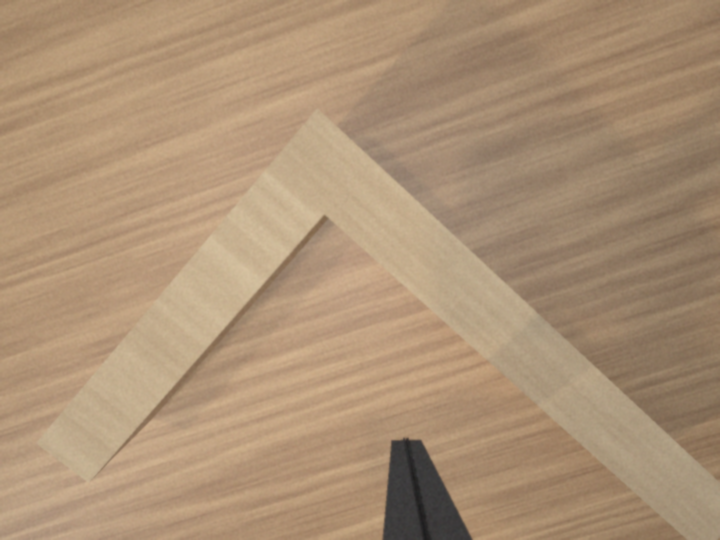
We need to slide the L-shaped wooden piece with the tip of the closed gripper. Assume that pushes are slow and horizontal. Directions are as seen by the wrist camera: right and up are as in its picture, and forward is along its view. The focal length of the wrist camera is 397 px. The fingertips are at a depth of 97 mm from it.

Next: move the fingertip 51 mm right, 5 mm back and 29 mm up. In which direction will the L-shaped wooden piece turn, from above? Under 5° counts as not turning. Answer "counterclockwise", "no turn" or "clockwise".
counterclockwise
